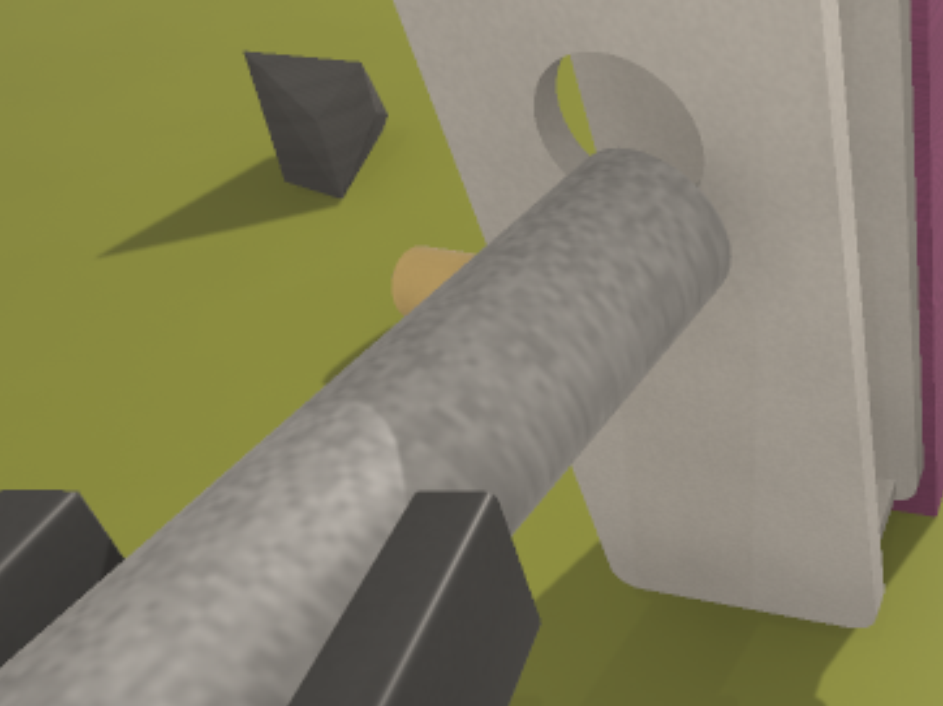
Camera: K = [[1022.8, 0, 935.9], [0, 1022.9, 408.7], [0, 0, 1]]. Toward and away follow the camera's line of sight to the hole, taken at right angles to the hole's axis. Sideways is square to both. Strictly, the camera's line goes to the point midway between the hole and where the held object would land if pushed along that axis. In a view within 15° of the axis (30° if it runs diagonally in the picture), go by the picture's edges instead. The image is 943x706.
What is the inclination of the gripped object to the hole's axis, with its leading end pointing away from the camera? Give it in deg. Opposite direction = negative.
-5.5
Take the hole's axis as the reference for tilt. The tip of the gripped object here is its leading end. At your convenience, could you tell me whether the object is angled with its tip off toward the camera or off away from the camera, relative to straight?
Toward
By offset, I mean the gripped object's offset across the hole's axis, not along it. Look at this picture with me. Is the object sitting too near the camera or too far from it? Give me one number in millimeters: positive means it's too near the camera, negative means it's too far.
-2 mm
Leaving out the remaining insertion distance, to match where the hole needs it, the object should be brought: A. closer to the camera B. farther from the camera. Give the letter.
A
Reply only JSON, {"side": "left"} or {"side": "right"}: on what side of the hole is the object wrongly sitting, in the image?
{"side": "right"}
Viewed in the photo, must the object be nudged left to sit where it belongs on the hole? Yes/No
Yes
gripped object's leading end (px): (652, 227)
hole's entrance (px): (619, 137)
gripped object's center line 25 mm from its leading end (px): (488, 394)
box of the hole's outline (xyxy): [534, 51, 704, 214]
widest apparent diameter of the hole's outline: 193 px
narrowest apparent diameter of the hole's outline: 134 px
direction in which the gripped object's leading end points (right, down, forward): [0.35, -0.66, 0.66]
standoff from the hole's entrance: 5 mm
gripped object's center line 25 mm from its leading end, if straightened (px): (524, 400)
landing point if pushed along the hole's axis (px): (672, 200)
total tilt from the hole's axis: 7.8 degrees
